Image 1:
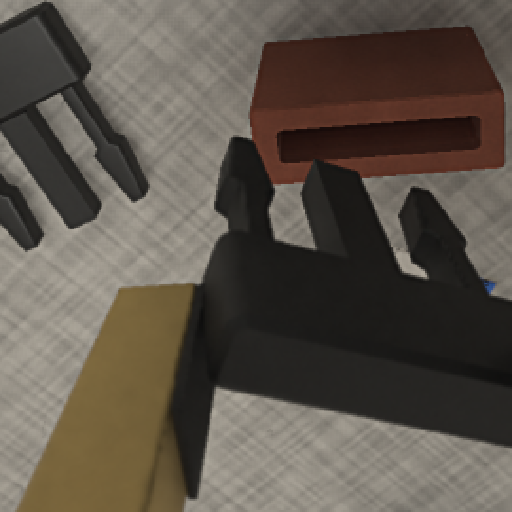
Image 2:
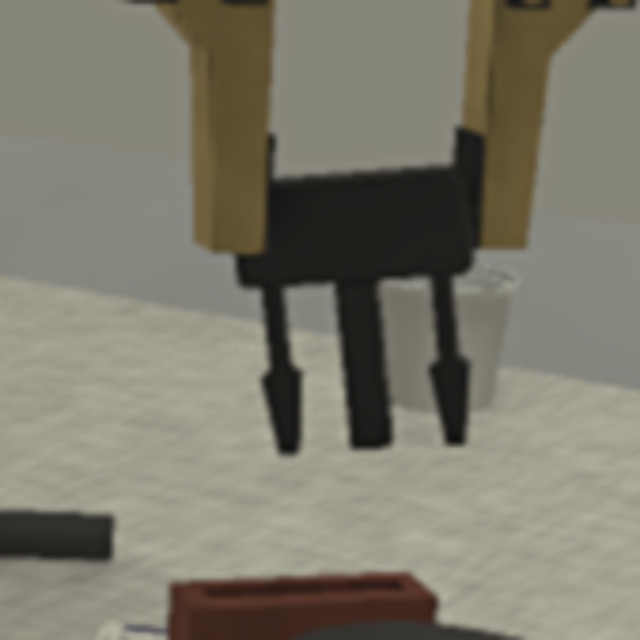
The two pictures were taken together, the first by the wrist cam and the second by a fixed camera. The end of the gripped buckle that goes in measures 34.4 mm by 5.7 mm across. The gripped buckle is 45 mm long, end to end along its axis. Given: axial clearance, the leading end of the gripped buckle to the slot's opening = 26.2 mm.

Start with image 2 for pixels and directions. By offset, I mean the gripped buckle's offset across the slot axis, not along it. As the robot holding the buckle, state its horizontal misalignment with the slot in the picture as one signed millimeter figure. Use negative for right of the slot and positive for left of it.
-10.0 mm
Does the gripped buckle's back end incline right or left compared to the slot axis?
left
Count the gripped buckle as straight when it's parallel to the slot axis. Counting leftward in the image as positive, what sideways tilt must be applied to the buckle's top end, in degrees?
-9°
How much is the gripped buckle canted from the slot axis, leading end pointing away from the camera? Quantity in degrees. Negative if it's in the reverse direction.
3
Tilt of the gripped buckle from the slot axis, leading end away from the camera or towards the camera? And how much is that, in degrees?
away, 3 degrees
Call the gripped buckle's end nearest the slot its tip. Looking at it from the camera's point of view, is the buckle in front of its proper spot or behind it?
front
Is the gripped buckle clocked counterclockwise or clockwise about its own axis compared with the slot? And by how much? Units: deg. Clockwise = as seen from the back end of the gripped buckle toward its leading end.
clockwise, 26 degrees
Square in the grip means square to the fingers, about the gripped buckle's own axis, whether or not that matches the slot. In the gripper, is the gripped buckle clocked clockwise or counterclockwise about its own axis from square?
clockwise
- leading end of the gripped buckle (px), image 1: (328, 180)
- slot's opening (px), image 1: (378, 139)
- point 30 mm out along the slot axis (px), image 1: (390, 230)
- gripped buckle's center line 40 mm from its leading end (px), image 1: (393, 358)
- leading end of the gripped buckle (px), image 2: (372, 445)
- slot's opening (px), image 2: (304, 588)
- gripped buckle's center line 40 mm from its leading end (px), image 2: (349, 209)
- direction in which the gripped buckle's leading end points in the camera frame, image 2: [0.12, 0.96, 0.24]
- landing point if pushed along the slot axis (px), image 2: (363, 598)
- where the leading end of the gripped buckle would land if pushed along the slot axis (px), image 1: (328, 108)
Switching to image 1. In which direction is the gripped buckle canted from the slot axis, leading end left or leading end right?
left
